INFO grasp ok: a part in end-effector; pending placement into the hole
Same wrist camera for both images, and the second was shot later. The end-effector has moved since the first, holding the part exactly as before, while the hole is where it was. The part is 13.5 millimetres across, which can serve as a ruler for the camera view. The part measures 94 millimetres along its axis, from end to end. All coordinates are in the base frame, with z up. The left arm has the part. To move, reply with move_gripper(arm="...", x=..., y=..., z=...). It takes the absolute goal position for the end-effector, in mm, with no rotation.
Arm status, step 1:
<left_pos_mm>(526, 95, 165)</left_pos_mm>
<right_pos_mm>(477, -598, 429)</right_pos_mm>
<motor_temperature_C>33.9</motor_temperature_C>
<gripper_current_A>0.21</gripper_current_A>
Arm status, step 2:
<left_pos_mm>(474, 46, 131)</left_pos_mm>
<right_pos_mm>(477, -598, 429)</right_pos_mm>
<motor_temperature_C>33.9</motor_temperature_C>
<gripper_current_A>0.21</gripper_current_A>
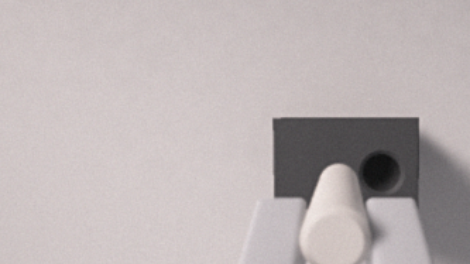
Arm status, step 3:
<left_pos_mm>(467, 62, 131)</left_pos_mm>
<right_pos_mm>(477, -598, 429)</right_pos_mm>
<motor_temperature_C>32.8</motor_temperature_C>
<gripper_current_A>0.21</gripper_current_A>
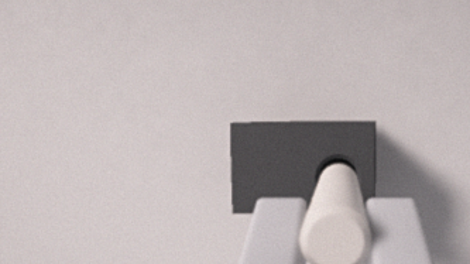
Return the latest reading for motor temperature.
32.8 C

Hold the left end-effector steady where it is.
move_gripper(arm="left", x=467, y=62, z=131)
